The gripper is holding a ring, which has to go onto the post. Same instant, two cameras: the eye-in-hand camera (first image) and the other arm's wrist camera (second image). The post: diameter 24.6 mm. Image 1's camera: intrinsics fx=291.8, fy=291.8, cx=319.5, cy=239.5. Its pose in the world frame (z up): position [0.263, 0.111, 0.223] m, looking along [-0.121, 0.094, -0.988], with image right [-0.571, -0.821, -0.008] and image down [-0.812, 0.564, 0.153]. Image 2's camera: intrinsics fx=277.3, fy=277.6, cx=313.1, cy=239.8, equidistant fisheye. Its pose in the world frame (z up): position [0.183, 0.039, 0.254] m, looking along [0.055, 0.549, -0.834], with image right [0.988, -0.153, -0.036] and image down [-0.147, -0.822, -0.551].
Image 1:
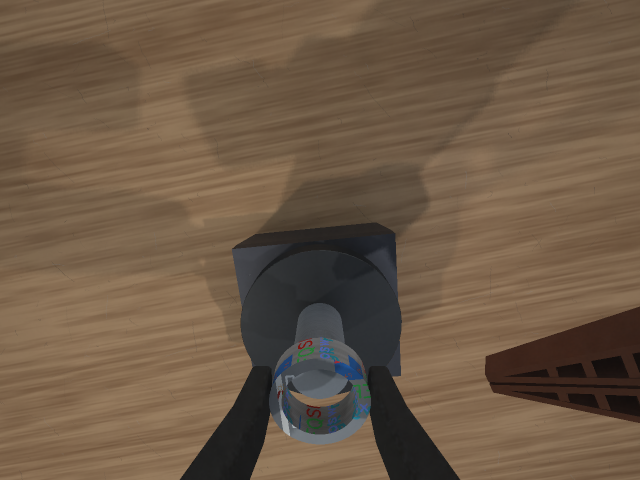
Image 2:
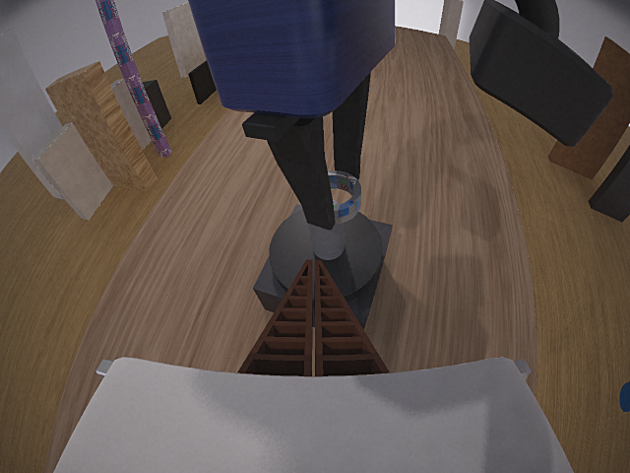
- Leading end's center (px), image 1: (320, 377)
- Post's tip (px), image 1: (319, 374)
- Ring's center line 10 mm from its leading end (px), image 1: (320, 398)
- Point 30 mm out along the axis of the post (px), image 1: (319, 438)
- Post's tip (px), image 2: (324, 211)
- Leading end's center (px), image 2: (333, 203)
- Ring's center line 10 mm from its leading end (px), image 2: (332, 191)
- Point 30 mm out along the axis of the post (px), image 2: (320, 178)
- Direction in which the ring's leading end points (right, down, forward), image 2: [0.11, 0.57, 0.81]
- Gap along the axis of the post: 11.9 mm
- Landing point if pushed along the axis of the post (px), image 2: (334, 215)
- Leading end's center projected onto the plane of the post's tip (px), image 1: (320, 357)
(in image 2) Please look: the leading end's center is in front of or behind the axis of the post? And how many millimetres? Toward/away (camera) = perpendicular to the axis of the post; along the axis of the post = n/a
3.8 mm in front
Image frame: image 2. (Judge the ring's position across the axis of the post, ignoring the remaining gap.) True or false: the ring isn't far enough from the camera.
True
